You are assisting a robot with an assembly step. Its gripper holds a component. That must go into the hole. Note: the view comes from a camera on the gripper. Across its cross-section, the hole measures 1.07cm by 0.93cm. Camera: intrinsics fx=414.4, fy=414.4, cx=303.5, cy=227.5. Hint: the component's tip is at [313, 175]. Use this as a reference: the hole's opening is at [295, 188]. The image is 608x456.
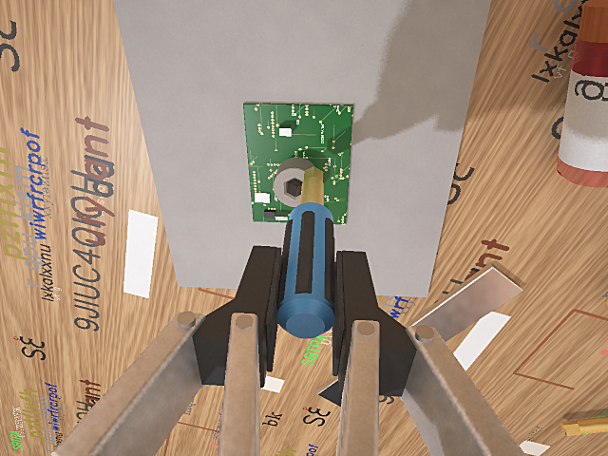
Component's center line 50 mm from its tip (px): [309, 243]
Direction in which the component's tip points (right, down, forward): [0.05, -0.61, 0.79]
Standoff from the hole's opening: 0.61 cm
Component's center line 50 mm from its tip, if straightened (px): [306, 236]
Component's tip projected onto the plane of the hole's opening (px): [314, 169]
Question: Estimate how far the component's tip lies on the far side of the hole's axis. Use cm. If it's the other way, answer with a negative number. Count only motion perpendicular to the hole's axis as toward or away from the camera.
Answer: -1.18
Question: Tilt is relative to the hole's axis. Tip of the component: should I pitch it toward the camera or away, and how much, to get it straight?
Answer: Away, 3°
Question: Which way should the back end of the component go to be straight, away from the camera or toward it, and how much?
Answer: Toward the camera, 3 degrees.
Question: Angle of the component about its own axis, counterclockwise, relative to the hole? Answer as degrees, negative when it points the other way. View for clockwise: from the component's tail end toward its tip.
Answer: -2
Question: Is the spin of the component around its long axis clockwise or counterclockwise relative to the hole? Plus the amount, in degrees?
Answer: Clockwise, 2 degrees
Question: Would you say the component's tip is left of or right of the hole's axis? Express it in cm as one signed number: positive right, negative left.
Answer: 0.77
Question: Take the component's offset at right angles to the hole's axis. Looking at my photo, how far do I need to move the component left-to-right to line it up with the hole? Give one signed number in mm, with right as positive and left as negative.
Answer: -7.7 mm
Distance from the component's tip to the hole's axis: 1.41 cm
